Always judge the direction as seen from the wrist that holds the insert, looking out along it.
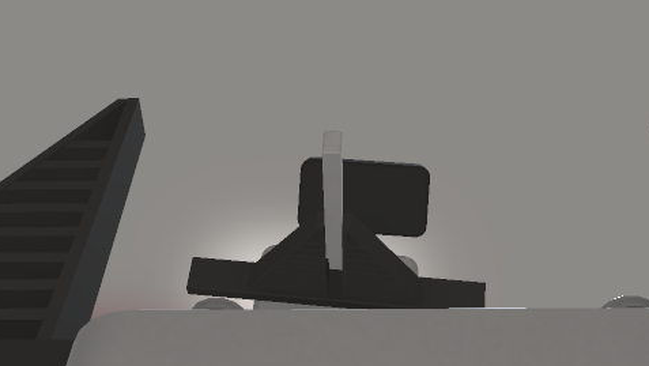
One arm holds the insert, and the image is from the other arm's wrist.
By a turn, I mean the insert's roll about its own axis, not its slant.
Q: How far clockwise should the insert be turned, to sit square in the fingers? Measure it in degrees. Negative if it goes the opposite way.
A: -3
